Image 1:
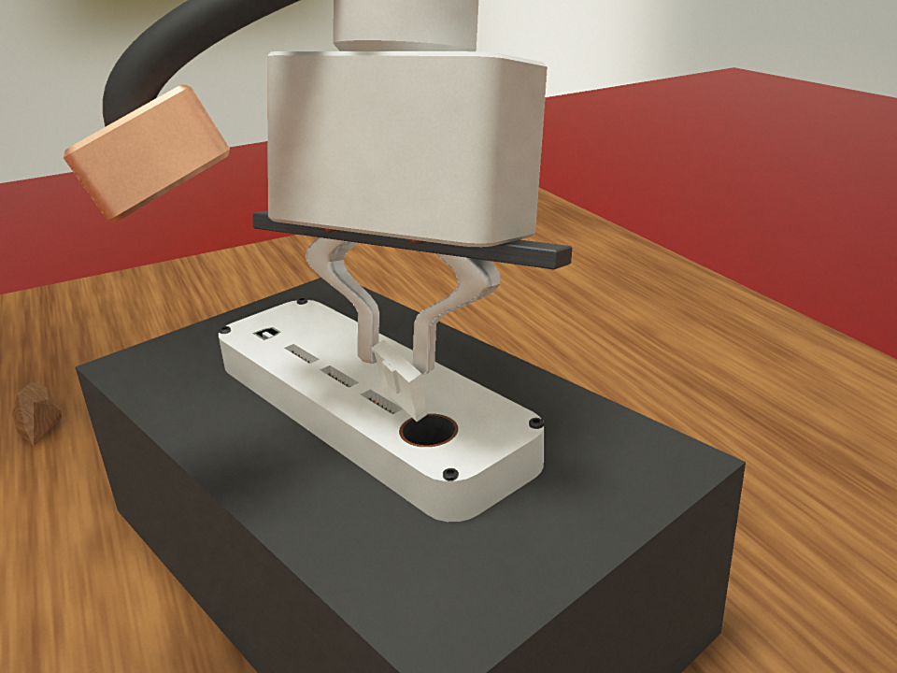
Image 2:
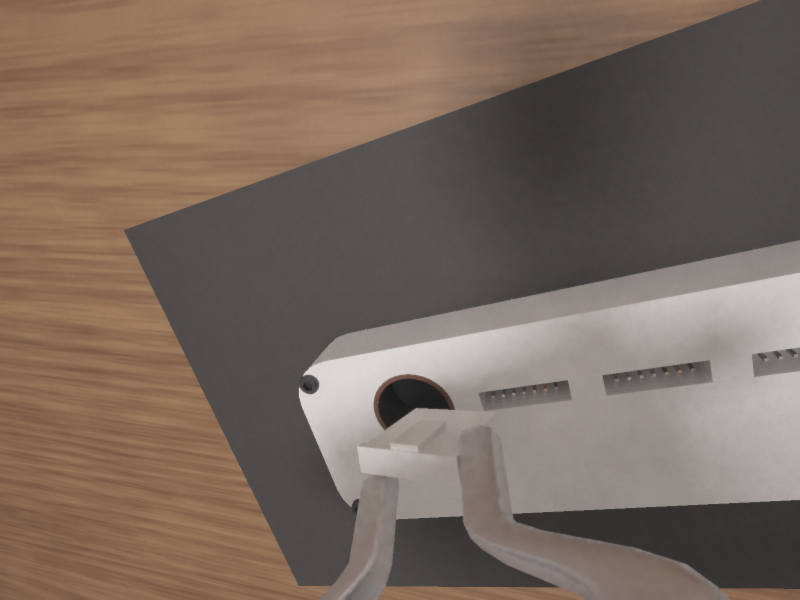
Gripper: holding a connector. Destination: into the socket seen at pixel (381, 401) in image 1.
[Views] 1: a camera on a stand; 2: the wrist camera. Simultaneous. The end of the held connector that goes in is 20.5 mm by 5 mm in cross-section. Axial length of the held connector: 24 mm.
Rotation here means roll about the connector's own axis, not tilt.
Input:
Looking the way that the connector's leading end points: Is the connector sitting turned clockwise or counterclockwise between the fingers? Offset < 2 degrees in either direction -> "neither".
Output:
Clockwise
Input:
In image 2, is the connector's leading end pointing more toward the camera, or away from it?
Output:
Away
